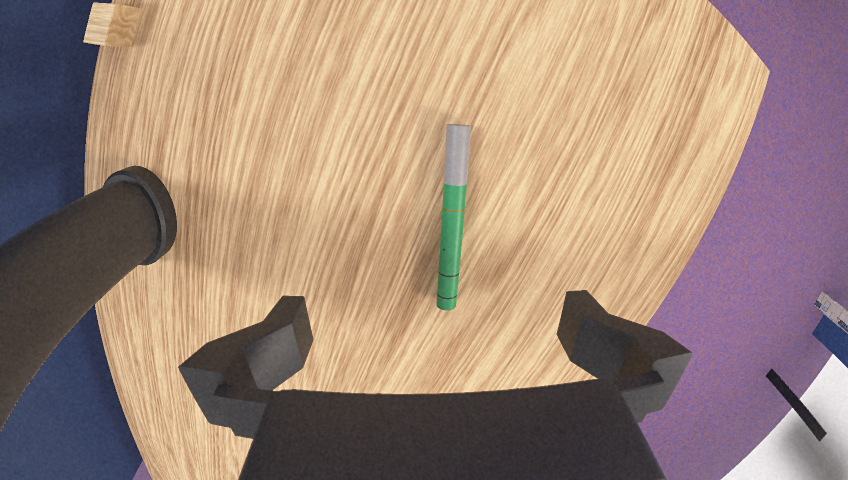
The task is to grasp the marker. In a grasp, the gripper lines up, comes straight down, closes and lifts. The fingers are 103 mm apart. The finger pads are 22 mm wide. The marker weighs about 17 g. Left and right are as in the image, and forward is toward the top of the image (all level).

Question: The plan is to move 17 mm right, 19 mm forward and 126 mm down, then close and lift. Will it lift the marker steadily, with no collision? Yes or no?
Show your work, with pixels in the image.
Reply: Open fingertips: (379, 189) and (523, 188)
Their height above the table: 6 mm
Way in: clear.
The fingers overlap it by 11 mm from their tips.
Width at the pads: 16 mm
Once gripped, the pads press on it head-on.
Weight: about 17 g
Center of mass: (452, 222), 26 mm horizontally from the middle of where it's gripped
The pads can hold that.
Answer: Yes

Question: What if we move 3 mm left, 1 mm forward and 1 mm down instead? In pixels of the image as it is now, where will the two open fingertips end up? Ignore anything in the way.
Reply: (302, 316) and (554, 312)

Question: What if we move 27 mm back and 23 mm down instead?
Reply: (329, 336) and (535, 331)
